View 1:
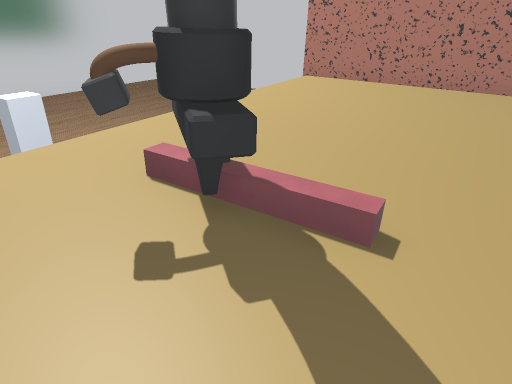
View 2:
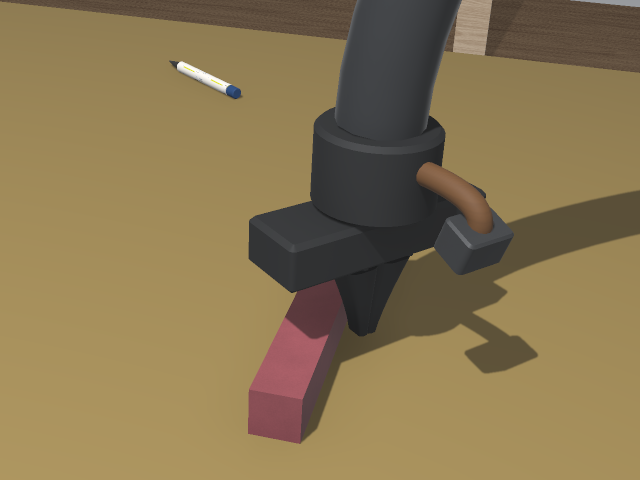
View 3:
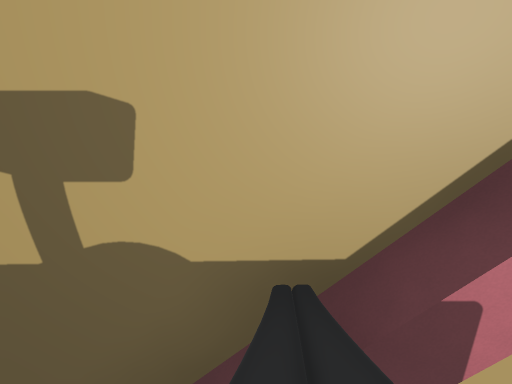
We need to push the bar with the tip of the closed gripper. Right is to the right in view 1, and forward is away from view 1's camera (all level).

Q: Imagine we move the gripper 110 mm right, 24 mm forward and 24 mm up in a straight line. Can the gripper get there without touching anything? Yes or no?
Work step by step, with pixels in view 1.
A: Path of the gripper's tip: (209, 192) to (324, 161)
Height above the table: 13 mm to 37 mm
After 3 mm, a finger hits the bar at (218, 170).
Answer: No
